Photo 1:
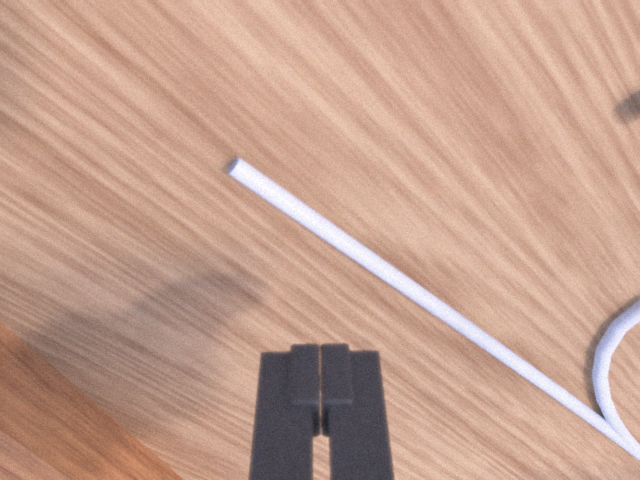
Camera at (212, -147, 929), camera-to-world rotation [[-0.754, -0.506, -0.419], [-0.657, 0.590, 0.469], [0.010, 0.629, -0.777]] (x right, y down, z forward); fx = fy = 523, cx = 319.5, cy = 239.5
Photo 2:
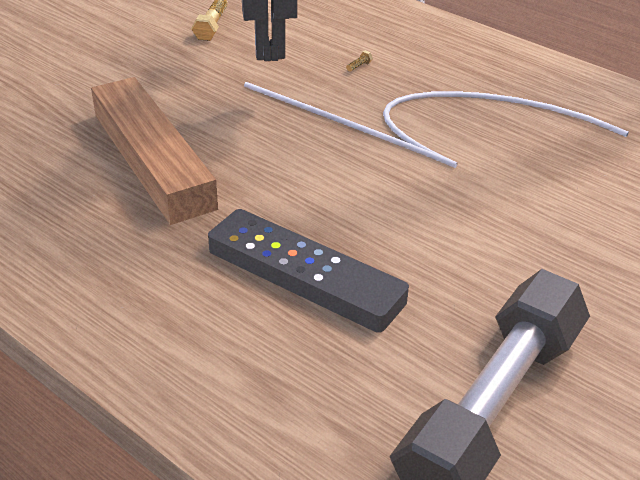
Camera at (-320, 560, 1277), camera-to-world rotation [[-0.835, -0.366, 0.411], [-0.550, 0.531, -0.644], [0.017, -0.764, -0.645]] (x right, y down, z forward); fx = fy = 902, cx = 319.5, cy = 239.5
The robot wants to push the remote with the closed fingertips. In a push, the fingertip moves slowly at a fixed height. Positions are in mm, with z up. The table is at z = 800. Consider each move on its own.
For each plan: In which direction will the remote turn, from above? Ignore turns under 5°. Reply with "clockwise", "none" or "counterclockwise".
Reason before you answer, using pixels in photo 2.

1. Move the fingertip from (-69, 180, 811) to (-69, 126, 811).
Center of mass: (305, 267)
Path: (307, 325) to (347, 283)
Looking along the push, its line passes 38 mm right of the center of mass.
Pushing on the right turns it counterclockwise.
Answer: counterclockwise

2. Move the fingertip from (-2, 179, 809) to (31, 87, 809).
Center of mass: (305, 267)
Path: (234, 290) to (270, 212)
Looking along the push, its line passes 45 mm left of the center of mass.
Pushing on the left turns it clockwise.
Answer: clockwise

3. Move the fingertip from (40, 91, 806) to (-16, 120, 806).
Center of mass: (305, 267)
Path: (259, 214) to (294, 257)
The line of the push goes through the center of mass.
The fingertip meets that side 63° from head-on, so it slides along it, and the force ends up right of the center of mass.
That turns it counterclockwise.
Answer: counterclockwise

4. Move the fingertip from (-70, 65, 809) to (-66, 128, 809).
Center of mass: (305, 267)
Path: (389, 242) to (343, 285)
Looking along the push, its line passes 36 mm left of the center of mass.
Pushing on the left turns it clockwise.
Answer: clockwise

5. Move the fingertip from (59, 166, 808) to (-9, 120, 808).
Center of mass: (305, 267)
Path: (183, 251) to (287, 252)
Looking along the push, its line passes 17 mm left of the center of mass.
Pushing on the left turns it clockwise.
Answer: clockwise
